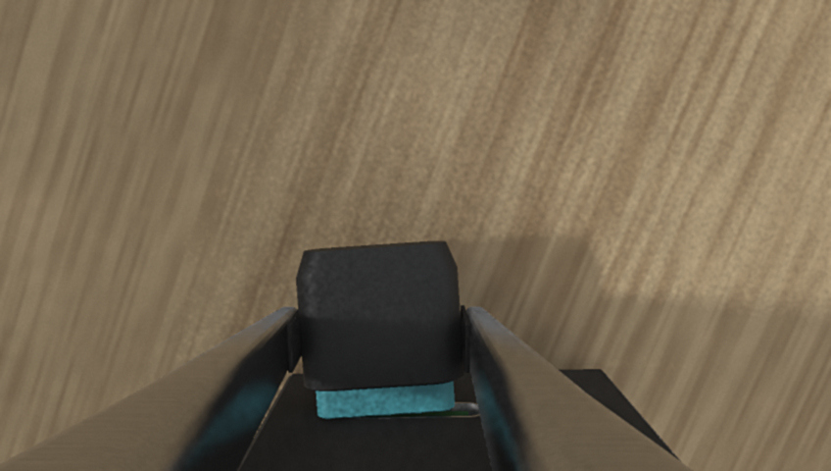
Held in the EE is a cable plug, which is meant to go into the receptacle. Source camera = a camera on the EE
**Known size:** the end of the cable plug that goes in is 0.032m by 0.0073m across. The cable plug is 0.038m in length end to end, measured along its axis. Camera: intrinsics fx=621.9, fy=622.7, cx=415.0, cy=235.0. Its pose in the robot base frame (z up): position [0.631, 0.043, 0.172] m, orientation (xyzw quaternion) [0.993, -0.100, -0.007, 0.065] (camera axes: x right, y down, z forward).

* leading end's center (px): (386, 409)
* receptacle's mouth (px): (414, 410)
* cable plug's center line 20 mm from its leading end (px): (380, 325)
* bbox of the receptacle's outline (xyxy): [345, 403, 483, 417]
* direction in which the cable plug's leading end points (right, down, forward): [0.07, 1.00, 0.05]
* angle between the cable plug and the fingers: 95.8°
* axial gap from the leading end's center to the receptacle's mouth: 1 mm
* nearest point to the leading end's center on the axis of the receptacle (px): (414, 405)
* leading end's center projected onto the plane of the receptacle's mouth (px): (386, 414)

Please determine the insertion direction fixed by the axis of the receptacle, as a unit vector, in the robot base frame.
[-0.18, -0.98, 0.00]

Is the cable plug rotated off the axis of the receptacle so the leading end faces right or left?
right

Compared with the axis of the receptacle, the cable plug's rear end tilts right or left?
left

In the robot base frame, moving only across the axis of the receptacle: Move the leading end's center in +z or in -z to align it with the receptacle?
-z

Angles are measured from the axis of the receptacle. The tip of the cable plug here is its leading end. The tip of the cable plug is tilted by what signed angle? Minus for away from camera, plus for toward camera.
+4.6°

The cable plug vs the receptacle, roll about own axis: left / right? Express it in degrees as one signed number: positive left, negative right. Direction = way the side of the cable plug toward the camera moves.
0.0

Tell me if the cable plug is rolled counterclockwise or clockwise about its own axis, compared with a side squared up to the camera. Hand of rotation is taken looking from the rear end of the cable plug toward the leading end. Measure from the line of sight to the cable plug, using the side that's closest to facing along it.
clockwise

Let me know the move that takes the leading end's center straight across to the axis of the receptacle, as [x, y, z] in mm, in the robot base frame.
[6.4, -1.2, -2.1]

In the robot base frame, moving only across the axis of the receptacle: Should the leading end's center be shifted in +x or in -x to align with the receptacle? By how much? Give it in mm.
6 mm +x
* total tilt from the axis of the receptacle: 5.4°
